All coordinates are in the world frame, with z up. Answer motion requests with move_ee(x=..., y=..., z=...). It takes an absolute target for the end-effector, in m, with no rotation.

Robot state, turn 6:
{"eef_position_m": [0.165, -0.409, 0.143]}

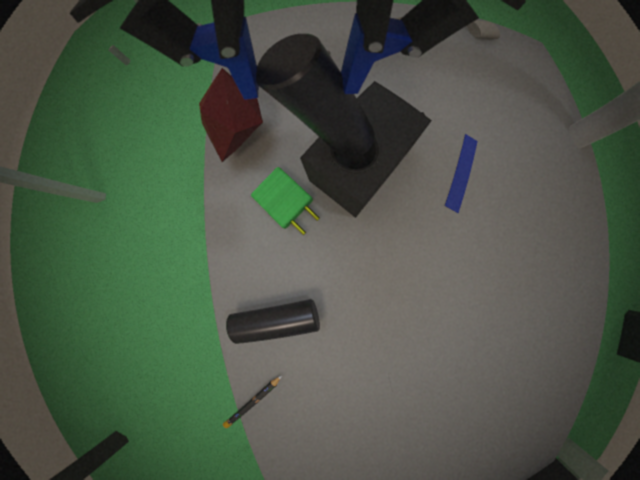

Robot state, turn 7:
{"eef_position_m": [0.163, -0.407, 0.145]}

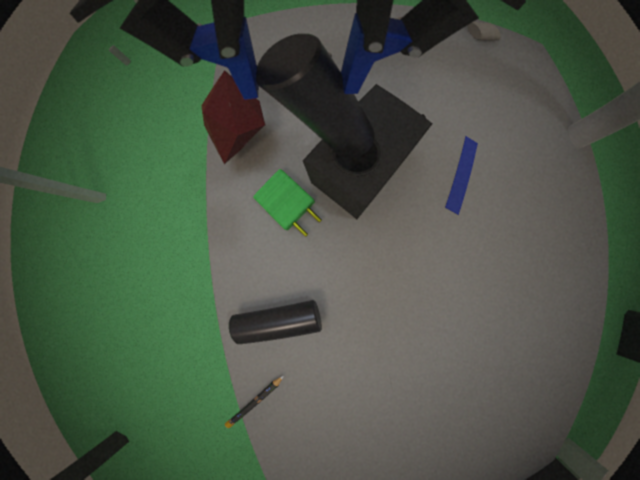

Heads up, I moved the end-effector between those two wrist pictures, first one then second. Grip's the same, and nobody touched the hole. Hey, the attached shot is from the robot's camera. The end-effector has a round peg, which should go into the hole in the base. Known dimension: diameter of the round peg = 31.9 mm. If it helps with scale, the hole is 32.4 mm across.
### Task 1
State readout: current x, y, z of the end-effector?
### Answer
[0.163, -0.407, 0.145]

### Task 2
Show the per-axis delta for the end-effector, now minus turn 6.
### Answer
[-0.002, 0.002, 0.002]

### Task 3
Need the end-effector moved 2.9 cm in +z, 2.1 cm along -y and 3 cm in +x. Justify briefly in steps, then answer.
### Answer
Now at [0.163, -0.407, 0.145]
Move by [0.030, -0.021, 0.029]
x: 0.163 + 0.030 = 0.193
y: -0.407 - 0.021 = -0.428
z: 0.145 + 0.029 = 0.174
So: move_ee(x=0.193, y=-0.428, z=0.174)
